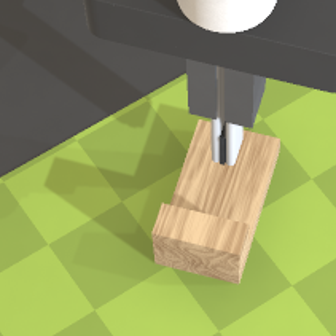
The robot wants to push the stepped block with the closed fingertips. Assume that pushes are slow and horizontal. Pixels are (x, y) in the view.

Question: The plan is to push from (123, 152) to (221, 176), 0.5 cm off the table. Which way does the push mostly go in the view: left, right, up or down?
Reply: right

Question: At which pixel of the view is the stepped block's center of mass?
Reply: (214, 209)

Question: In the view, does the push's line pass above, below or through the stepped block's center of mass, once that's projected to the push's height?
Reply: Above it

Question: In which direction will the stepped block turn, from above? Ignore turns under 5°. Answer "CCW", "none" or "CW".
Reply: CW
